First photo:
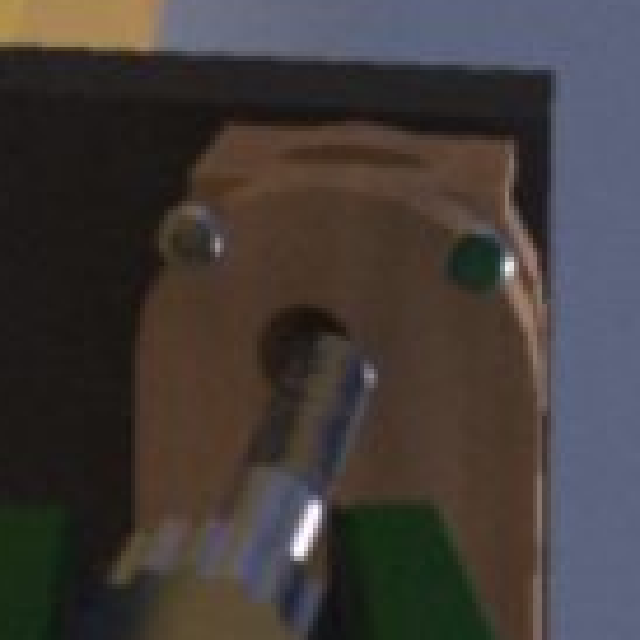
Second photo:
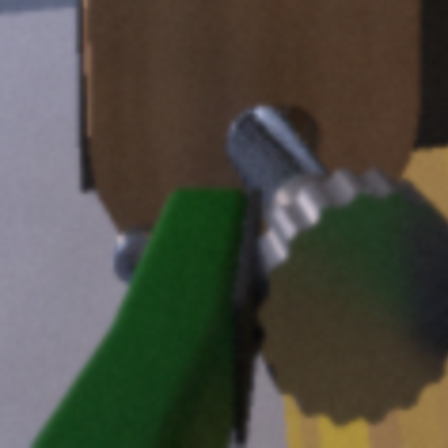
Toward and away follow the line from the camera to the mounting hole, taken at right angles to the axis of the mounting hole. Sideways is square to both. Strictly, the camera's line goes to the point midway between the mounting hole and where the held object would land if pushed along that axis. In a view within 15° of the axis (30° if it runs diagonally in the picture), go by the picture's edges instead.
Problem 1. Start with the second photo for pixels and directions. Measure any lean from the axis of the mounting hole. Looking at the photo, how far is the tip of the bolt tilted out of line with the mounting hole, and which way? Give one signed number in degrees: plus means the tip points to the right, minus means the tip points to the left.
-6°
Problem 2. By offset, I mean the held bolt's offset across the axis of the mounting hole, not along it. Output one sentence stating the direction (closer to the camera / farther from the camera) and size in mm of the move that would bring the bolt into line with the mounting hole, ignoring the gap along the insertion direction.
Move it 1.8 mm farther from the camera.
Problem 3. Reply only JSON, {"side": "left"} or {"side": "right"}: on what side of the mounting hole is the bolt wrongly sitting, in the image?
{"side": "left"}
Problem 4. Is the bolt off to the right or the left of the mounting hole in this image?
The left
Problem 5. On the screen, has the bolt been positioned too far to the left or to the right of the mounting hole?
It has been positioned too far to the left.
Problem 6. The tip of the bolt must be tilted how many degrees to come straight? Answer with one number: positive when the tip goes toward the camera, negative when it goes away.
+6°
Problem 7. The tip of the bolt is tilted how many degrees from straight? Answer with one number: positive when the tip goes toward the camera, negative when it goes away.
-6°
